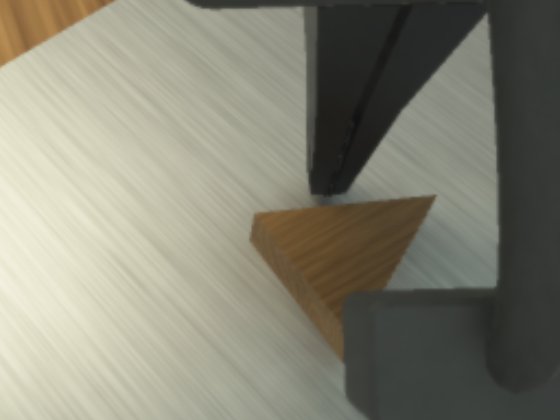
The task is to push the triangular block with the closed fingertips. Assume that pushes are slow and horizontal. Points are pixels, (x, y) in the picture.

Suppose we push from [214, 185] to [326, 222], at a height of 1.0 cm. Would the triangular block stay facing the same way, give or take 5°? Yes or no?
Yes
